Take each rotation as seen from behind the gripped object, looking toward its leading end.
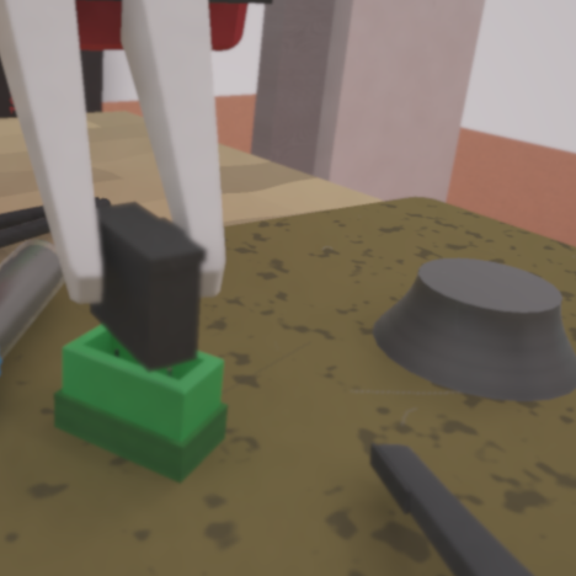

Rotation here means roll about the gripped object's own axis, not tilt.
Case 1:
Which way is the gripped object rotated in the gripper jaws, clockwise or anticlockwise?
anticlockwise
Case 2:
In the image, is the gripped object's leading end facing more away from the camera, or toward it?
away
